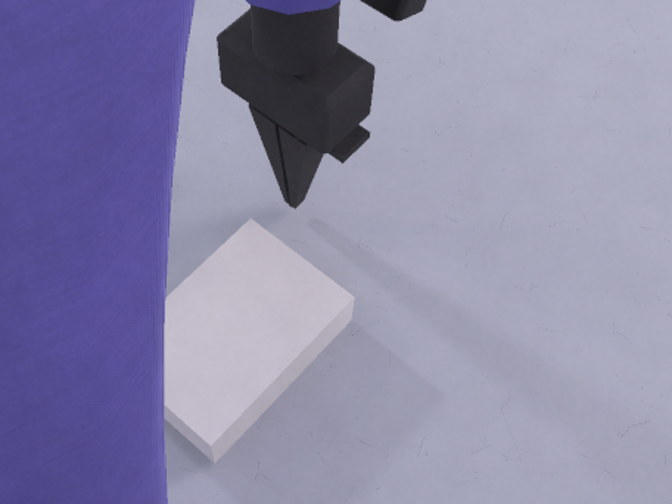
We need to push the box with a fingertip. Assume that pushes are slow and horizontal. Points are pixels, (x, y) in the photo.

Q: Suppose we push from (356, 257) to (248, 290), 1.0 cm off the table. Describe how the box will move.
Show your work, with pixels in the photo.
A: In the photo, it goes mostly left.
The center of mass is at (233, 336).
The push's line passes above the center of mass.
Pushing left, above the center of mass, turns it counterclockwise.
Answer: It slides, and turns counterclockwise by about 10° (seen from above).
